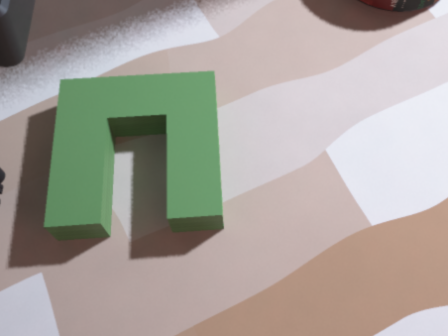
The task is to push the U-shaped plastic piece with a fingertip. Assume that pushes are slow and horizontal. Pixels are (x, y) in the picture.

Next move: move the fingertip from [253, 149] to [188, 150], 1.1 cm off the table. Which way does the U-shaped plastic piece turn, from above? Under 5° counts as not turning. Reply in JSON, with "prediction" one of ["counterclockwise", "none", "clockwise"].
{"prediction": "none"}
